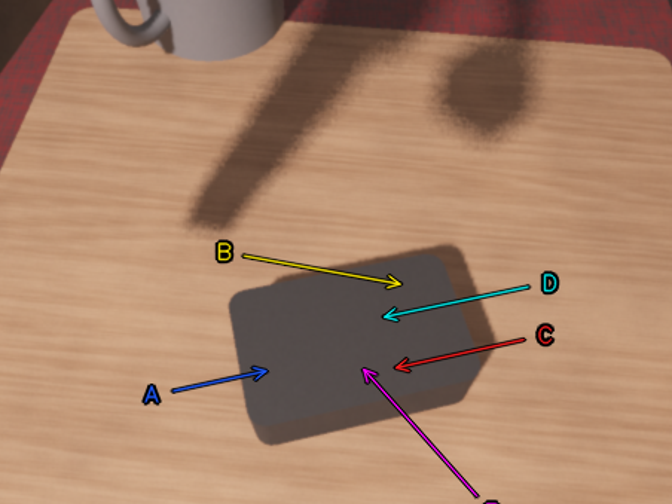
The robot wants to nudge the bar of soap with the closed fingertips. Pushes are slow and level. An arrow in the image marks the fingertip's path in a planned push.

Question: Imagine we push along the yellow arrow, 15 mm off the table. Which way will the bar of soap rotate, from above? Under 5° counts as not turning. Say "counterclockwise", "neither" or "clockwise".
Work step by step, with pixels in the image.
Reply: The push goes from (243, 255) to (399, 284).
In the image, it goes mostly right.
The center of mass is at (350, 347).
The push's line passes above the center of mass.
Pushing right, above the center of mass, turns it clockwise.
Answer: clockwise
